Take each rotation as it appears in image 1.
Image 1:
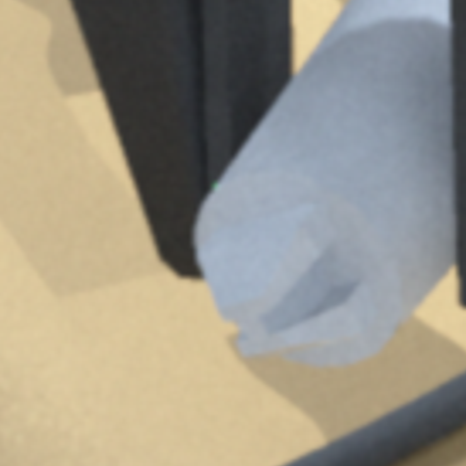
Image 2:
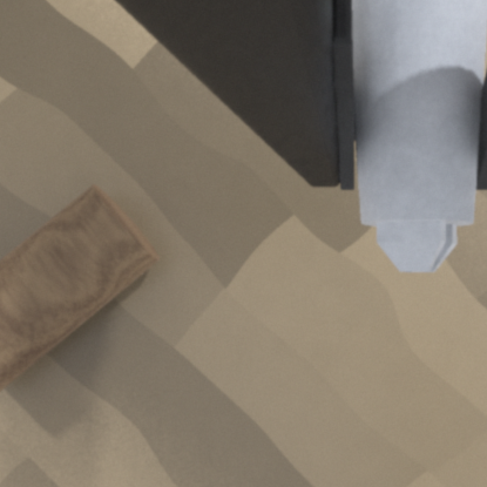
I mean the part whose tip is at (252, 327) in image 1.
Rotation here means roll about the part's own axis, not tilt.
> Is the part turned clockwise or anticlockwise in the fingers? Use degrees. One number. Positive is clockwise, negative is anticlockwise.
-19
